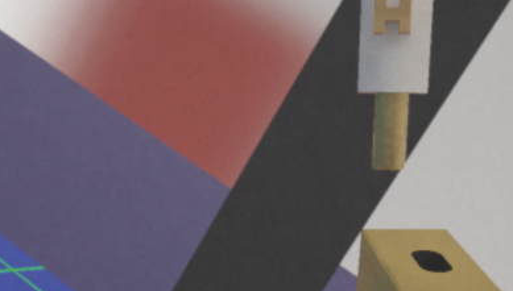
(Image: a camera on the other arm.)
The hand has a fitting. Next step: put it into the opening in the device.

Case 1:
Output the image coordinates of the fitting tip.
(388, 168)

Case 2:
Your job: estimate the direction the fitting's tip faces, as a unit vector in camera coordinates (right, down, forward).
[-0.01, 0.97, 0.24]

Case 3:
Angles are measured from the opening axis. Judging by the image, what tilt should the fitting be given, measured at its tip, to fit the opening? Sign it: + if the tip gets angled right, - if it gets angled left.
-3°

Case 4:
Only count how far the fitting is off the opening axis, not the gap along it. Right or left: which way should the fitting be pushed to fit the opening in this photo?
It should be pushed to the right.

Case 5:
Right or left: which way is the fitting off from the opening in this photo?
It's off to the left.

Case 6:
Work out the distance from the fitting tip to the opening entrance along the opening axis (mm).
11.2 mm

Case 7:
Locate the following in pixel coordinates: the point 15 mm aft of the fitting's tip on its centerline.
(395, 34)

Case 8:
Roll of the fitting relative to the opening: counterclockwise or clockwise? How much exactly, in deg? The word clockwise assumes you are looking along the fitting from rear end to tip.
clockwise, 18°

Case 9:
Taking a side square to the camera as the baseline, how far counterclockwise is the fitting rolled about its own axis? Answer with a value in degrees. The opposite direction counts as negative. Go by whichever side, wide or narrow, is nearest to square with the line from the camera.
-4

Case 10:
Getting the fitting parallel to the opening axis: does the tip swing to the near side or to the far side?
far side

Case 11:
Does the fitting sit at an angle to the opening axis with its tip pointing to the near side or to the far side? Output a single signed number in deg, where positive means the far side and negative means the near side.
-10

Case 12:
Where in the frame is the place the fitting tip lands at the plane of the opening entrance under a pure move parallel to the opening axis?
(380, 257)

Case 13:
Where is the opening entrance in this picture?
(431, 261)
